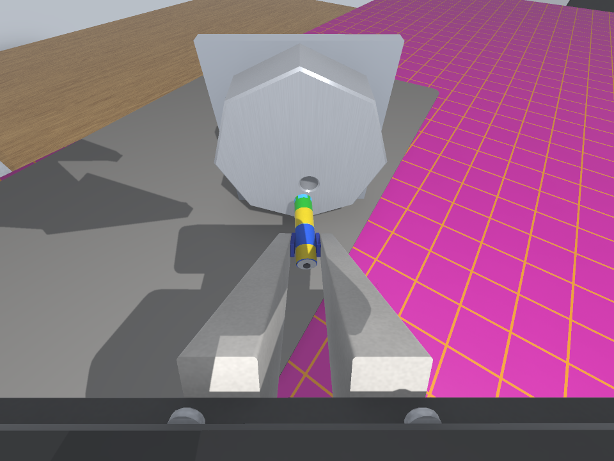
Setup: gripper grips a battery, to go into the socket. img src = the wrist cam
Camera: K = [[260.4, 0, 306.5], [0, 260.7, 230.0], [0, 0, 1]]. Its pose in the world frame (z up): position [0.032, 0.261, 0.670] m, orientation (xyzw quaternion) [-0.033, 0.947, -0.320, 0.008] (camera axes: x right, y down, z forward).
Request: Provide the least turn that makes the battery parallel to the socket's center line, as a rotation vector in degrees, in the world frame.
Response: [0, 0, -2]
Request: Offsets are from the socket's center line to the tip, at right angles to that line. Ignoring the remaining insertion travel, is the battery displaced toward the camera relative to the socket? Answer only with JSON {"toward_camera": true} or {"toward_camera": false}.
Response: {"toward_camera": true}
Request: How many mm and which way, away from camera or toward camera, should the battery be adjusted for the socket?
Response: 2.7 mm away from the camera.
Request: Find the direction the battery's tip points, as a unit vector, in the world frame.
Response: [0.12, -0.99, 0.00]
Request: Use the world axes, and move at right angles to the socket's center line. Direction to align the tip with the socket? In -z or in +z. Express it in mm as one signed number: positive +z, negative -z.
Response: -2.6
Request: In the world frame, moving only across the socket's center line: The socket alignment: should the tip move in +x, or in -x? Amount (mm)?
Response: -x, 4.0 mm
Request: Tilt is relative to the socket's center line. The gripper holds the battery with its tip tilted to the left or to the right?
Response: The tip is tilted to the left.
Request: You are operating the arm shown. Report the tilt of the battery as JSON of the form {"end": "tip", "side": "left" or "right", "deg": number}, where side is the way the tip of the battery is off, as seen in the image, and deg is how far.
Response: {"end": "tip", "side": "left", "deg": 2}
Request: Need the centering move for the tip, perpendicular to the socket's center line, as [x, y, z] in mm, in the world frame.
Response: [-4.0, -0.3, -2.6]
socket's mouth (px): [309, 184]
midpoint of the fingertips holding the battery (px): [305, 238]
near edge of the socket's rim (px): [308, 177]
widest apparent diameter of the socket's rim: 18 px
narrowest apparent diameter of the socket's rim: 14 px
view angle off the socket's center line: 43°
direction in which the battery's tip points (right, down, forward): [-0.05, -0.80, 0.60]
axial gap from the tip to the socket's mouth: 16.2 mm
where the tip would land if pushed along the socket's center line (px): [302, 181]
